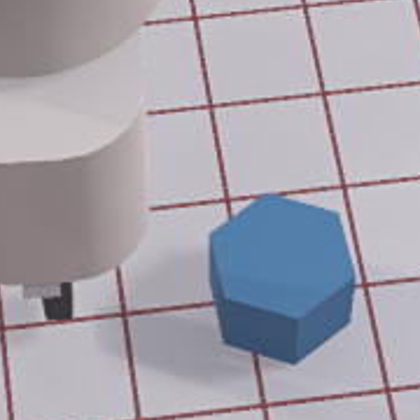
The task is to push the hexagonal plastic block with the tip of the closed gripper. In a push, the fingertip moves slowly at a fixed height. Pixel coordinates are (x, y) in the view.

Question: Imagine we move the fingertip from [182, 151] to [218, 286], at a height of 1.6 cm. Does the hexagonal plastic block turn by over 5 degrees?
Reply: Yes.

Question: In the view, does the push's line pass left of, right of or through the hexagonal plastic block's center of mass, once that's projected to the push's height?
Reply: Left of it

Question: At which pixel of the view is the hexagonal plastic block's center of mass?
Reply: [280, 278]

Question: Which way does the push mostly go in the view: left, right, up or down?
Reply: down
